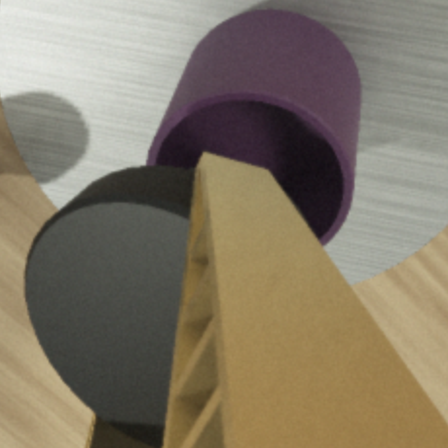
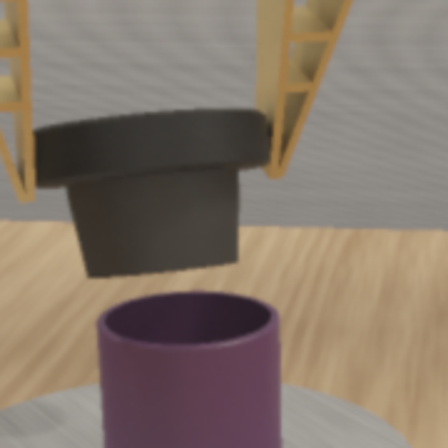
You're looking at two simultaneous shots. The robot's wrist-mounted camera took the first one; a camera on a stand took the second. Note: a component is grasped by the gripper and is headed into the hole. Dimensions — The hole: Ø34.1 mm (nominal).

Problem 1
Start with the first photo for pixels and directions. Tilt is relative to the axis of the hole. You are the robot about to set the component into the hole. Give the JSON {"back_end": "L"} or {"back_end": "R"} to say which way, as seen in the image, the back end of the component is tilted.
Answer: {"back_end": "L"}
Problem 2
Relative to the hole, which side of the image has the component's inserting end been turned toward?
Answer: Right
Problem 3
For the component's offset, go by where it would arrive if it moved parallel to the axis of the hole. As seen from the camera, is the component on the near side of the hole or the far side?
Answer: far
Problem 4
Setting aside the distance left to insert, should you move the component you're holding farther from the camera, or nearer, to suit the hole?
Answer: Nearer
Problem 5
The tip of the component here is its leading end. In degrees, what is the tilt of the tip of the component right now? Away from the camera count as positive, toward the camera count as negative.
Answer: +2°
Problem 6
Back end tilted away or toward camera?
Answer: toward
